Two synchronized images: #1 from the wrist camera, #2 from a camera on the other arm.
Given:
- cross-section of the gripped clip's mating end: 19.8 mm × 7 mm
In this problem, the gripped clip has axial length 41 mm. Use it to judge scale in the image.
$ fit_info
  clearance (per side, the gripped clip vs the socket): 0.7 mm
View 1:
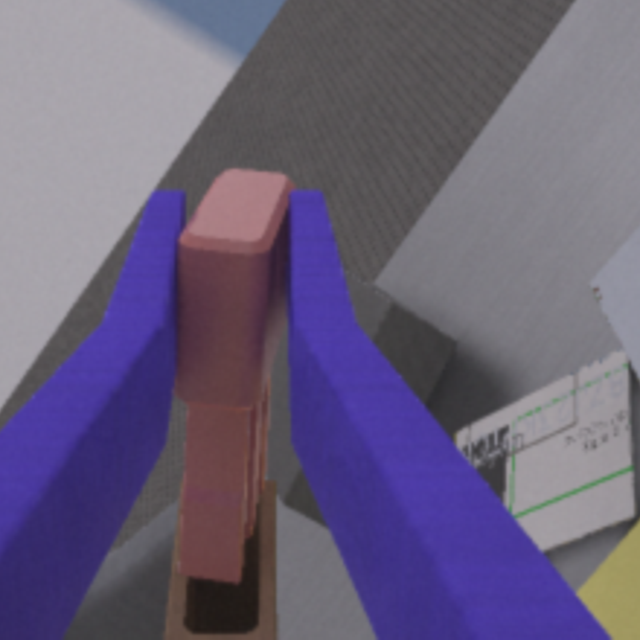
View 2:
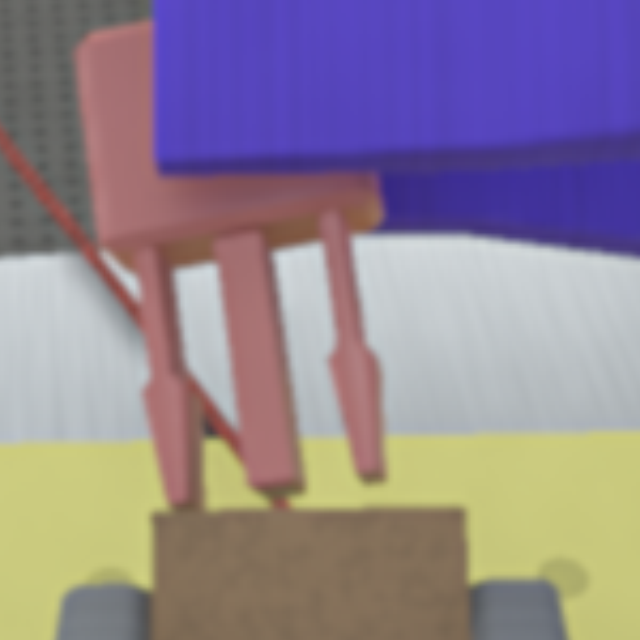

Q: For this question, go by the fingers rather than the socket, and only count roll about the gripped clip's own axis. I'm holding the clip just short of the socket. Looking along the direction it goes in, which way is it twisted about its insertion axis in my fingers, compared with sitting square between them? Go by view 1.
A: Clockwise
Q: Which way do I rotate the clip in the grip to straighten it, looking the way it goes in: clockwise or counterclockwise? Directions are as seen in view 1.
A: counterclockwise
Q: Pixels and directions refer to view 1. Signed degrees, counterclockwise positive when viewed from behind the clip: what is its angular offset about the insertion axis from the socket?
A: -10
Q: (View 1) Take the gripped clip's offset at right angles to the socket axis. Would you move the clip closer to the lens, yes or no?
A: Yes
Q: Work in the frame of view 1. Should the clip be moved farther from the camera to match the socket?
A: No
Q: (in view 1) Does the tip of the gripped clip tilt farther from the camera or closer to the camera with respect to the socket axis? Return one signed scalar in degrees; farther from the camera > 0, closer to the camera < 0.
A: -7
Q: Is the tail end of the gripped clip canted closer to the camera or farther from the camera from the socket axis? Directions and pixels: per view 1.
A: Farther
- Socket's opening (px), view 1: (224, 556)
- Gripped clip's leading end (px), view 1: (224, 526)
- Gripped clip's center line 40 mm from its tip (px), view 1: (241, 211)
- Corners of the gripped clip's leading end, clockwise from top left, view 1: (211, 478), (265, 485), (239, 583), (178, 574)
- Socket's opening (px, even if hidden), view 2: (308, 515)
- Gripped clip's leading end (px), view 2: (278, 493)
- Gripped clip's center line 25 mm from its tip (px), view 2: (239, 207)
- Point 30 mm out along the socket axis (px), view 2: (303, 164)
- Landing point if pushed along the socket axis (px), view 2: (278, 515)
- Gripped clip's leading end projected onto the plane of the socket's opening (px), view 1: (224, 539)
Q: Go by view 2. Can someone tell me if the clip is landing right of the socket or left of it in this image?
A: It's landing left of it.
